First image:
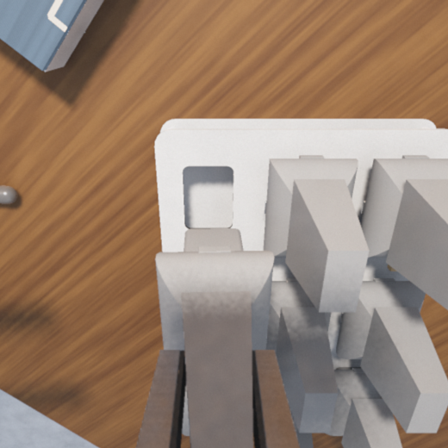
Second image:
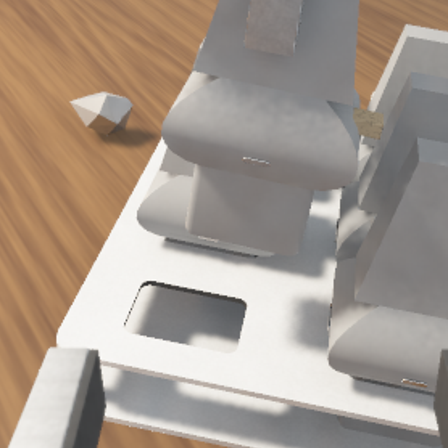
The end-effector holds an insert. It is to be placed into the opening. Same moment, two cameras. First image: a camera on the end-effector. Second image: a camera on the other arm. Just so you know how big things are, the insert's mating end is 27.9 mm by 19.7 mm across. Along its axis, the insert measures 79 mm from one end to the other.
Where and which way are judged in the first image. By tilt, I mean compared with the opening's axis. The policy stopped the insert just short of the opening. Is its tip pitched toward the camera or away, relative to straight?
Its tip is pitched toward the camera.

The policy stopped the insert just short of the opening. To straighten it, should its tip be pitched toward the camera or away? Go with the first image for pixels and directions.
Its tip should be pitched away from the camera.

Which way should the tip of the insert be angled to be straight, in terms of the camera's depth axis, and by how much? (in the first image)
Away from the camera, 1.6°

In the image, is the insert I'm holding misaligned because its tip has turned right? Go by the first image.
No

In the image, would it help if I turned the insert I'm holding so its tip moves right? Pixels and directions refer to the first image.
Yes

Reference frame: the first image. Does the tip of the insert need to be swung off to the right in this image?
Yes.

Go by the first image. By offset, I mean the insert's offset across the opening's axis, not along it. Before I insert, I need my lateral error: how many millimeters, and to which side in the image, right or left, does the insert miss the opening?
2.3 mm, right

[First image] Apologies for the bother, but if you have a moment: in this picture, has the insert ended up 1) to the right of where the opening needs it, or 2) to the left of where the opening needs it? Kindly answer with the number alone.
1

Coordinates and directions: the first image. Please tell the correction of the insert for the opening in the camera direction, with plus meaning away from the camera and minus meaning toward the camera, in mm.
-11.2 mm

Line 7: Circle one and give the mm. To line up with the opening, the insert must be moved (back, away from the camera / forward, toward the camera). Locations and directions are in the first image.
Forward, toward the camera, 11.2 mm

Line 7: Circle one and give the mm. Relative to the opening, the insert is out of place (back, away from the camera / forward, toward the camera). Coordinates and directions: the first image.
Back, away from the camera, 11.2 mm
